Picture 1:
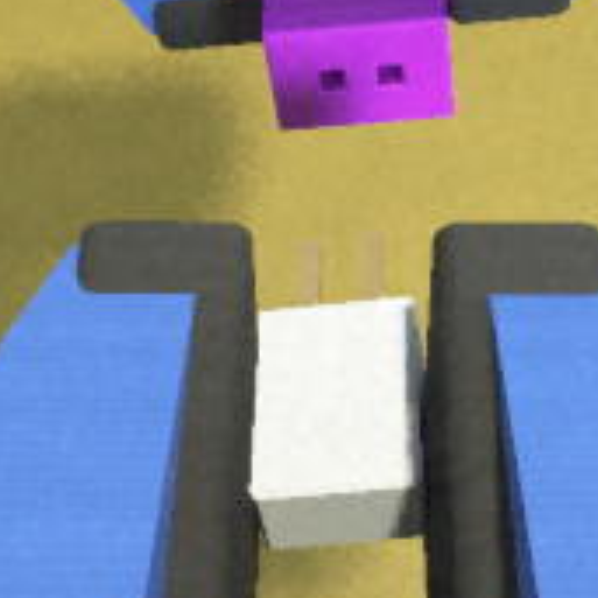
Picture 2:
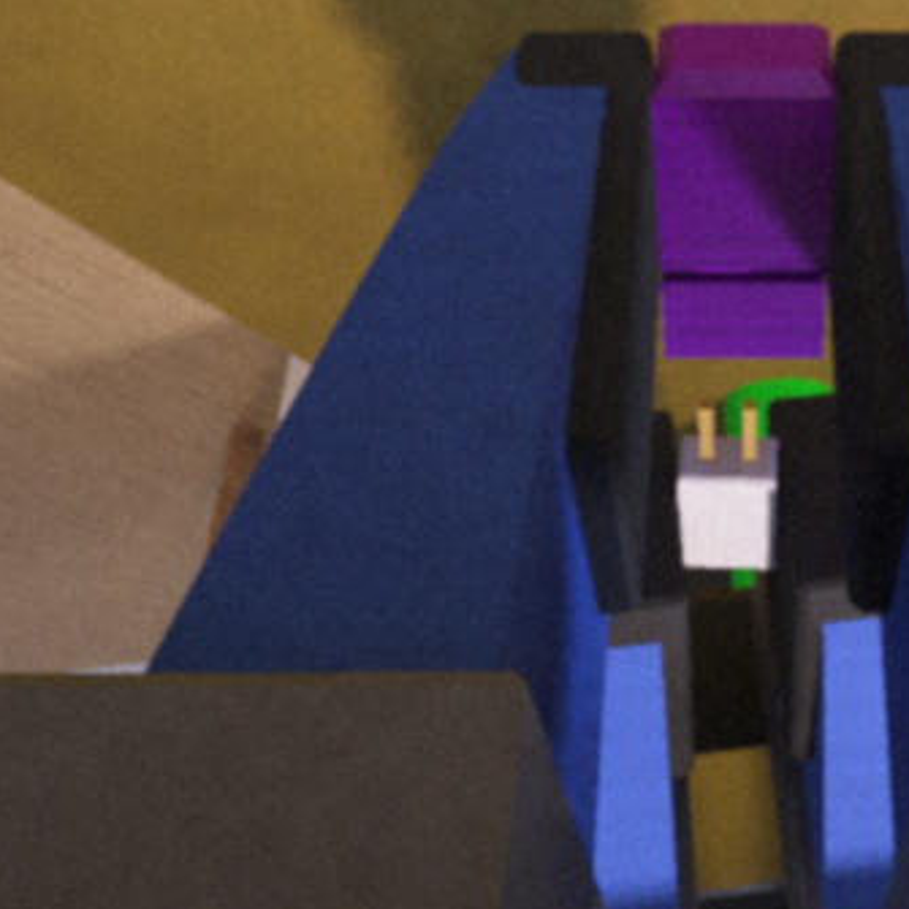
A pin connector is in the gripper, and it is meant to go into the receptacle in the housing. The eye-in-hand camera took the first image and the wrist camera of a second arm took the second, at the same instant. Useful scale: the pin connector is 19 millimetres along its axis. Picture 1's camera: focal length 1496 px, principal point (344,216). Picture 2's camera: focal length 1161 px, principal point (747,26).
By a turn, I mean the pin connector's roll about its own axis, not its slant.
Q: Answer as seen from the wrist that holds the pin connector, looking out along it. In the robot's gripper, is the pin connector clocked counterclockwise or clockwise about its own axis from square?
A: counterclockwise
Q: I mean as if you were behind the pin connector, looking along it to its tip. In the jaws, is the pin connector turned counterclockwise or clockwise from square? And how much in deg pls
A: counterclockwise, 8°
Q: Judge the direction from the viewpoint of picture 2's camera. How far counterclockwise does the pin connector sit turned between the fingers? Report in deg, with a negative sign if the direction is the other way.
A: -8
